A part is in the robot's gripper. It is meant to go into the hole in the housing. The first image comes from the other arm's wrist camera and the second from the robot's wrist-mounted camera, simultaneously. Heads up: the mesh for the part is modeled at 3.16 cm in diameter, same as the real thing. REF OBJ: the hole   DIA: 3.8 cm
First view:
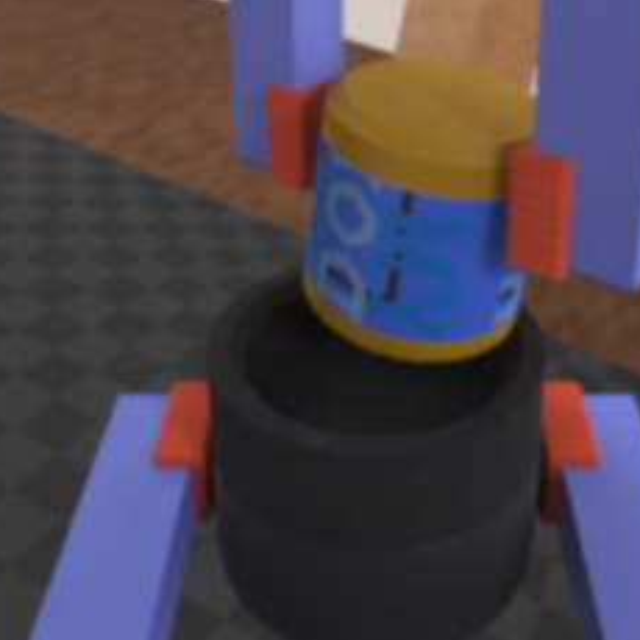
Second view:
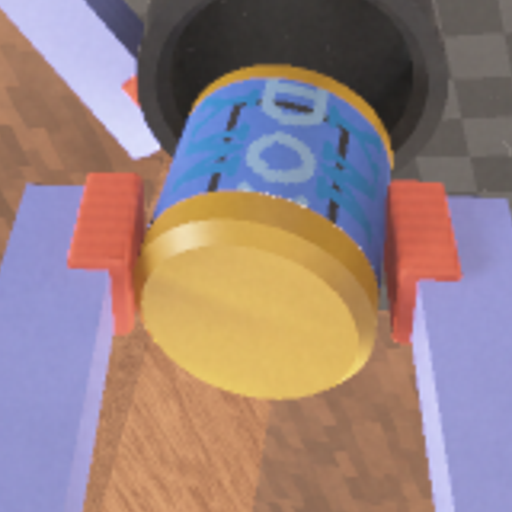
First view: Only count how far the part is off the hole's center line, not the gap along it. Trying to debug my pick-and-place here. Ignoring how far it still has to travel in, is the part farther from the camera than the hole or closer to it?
Farther

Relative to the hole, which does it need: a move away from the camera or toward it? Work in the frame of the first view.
toward

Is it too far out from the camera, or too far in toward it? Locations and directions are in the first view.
Too far out from the camera, 6.1 mm.

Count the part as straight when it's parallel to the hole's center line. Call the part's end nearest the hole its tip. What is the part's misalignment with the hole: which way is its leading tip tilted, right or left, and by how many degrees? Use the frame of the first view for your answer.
Left, 7.9 degrees

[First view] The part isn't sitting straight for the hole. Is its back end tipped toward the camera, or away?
Toward

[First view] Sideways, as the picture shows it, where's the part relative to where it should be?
Too far right

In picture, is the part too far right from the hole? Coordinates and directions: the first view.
Yes

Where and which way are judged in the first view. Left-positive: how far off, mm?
-4.7 mm
